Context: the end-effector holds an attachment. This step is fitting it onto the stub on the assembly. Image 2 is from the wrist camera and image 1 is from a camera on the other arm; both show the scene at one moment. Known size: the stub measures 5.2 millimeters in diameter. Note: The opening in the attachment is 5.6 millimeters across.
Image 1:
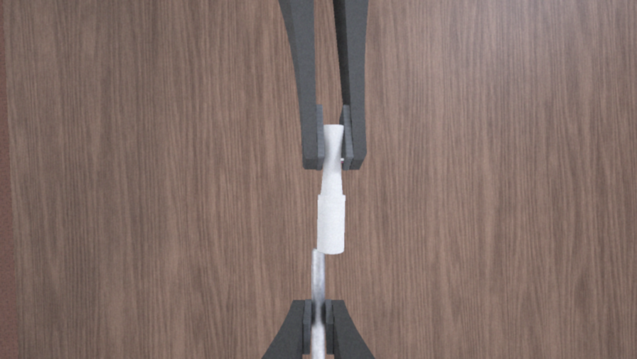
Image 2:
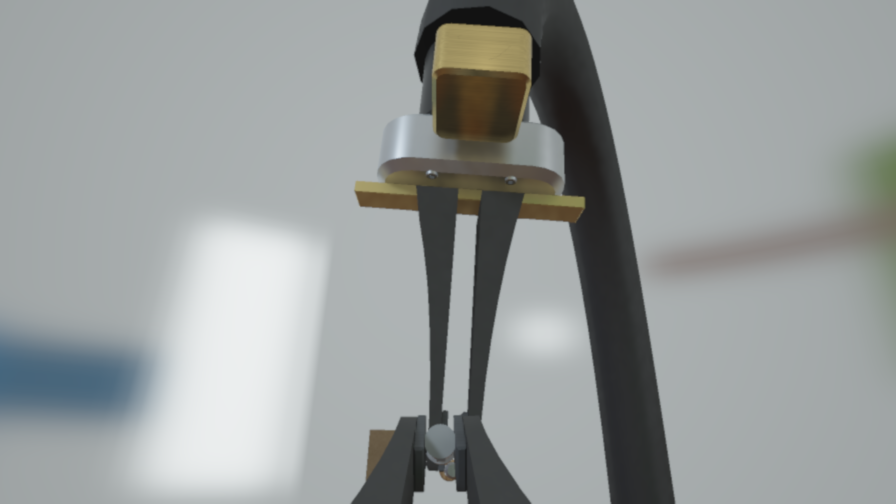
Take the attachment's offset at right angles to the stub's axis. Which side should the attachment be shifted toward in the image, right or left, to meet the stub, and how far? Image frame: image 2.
Right, 3.7 mm
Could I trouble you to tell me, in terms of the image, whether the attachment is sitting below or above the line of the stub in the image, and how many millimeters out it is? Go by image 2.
Above, 6.4 mm
